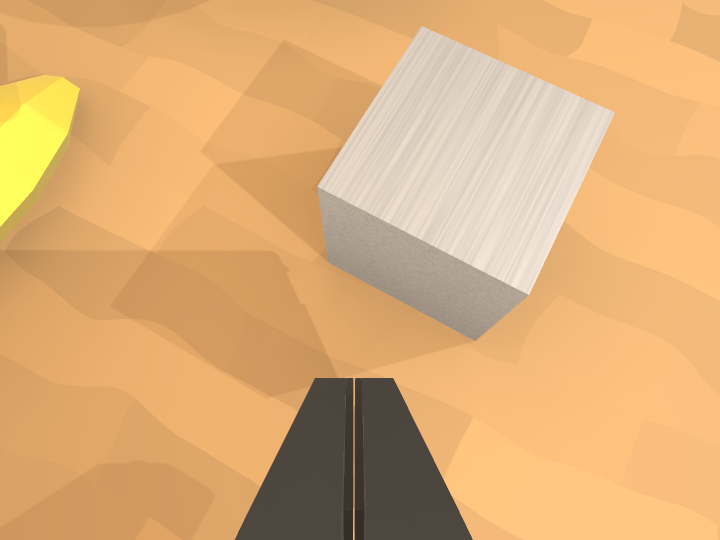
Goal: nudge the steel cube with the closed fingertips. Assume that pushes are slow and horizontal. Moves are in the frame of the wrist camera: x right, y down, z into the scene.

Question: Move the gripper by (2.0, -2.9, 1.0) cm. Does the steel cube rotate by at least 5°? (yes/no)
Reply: yes

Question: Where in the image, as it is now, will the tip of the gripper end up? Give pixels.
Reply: (462, 237)

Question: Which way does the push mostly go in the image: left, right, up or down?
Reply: up

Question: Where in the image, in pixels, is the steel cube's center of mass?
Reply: (450, 198)

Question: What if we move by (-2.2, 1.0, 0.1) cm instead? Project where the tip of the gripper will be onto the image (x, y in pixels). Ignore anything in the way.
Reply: (224, 465)

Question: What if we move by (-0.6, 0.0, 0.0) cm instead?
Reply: (318, 407)

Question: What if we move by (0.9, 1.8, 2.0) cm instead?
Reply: (400, 468)
